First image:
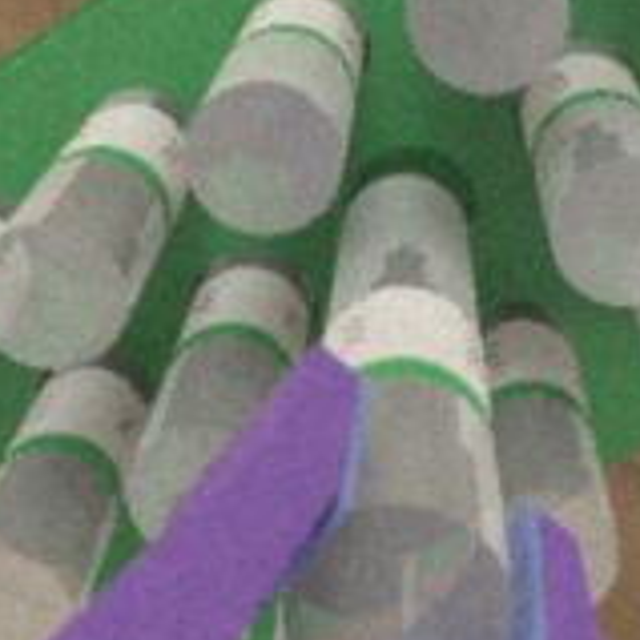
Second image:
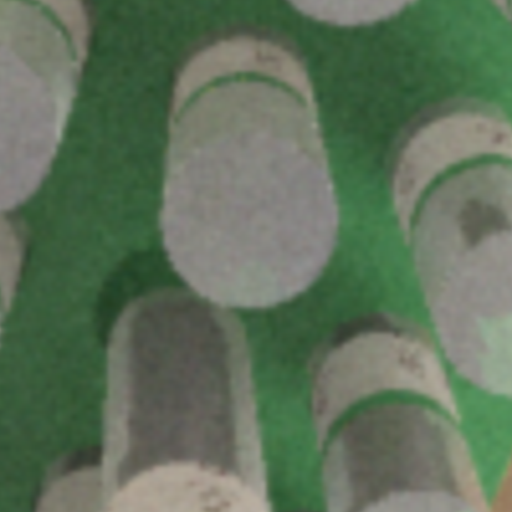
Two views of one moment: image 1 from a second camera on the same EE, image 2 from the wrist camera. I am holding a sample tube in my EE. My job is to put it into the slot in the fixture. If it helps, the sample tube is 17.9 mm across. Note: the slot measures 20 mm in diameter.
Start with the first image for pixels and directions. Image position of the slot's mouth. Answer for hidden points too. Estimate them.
[413, 208]
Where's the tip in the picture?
[404, 234]
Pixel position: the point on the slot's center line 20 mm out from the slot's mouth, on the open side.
[412, 248]
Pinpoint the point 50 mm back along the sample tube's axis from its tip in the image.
[402, 339]
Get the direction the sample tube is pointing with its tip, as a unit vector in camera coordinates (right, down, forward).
[-0.03, -0.26, 0.97]
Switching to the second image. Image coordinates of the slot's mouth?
[168, 316]
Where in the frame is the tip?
[177, 351]
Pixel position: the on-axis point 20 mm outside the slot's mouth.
[165, 360]
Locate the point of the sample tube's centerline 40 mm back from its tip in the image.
[182, 470]
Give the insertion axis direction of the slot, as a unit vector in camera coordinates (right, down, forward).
[0.05, -0.42, 0.90]
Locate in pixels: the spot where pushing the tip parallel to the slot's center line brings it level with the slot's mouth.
[179, 316]
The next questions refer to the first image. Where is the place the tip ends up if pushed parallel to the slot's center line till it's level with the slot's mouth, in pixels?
[405, 203]
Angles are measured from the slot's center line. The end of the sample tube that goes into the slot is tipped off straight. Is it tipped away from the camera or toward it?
away
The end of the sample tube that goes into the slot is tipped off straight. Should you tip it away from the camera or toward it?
toward
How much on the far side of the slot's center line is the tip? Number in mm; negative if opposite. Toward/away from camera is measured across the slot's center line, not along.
-0.9
